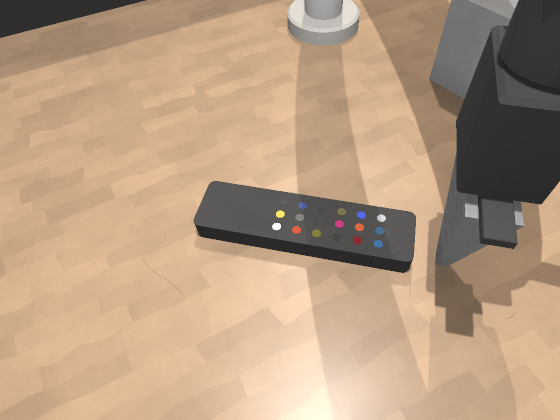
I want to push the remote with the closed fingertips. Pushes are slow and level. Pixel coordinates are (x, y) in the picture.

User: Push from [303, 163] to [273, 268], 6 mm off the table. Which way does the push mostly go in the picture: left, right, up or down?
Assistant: down

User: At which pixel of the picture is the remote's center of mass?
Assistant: [304, 224]

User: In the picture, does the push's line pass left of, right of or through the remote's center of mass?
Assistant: Left of it

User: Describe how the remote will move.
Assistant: It slides, and turns counterclockwise by about 45° (seen from above).
